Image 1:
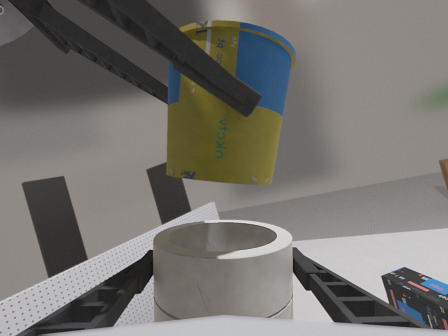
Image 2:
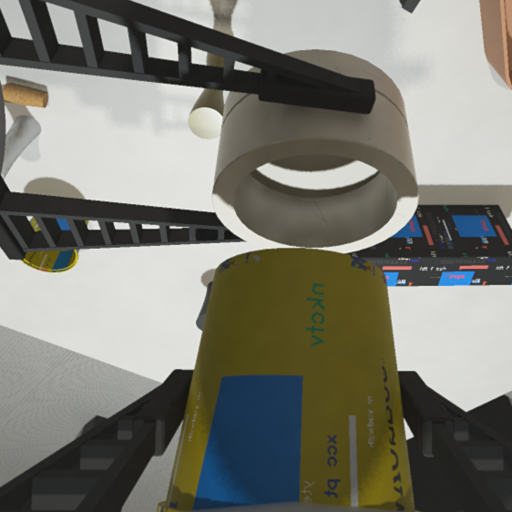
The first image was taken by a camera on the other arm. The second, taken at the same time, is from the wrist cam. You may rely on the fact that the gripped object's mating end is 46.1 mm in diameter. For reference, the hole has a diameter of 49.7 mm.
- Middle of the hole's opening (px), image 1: (222, 233)
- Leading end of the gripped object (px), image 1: (219, 178)
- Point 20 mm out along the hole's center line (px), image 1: (222, 190)
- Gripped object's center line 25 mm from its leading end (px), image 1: (224, 123)
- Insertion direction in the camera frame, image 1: [0.01, 1.00, -0.01]
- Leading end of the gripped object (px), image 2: (300, 281)
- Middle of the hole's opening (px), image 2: (315, 207)
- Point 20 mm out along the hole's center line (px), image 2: (315, 266)
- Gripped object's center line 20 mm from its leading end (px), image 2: (297, 357)
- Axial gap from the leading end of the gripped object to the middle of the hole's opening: 25.6 mm
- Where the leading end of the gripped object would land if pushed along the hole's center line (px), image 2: (301, 204)
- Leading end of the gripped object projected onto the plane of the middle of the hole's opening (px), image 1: (219, 236)

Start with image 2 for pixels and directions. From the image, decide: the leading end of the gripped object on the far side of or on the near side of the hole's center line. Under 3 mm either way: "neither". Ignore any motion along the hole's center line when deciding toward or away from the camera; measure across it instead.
neither

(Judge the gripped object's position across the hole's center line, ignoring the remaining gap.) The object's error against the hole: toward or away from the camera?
Toward

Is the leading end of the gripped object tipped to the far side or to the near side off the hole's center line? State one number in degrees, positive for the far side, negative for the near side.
-6

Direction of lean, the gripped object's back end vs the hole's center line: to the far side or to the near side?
Far side

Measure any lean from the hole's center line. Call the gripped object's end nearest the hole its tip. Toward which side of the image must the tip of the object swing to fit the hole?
Left

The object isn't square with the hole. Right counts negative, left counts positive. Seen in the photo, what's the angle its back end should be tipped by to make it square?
-2°

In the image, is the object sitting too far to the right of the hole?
No

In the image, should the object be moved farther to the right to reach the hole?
Yes
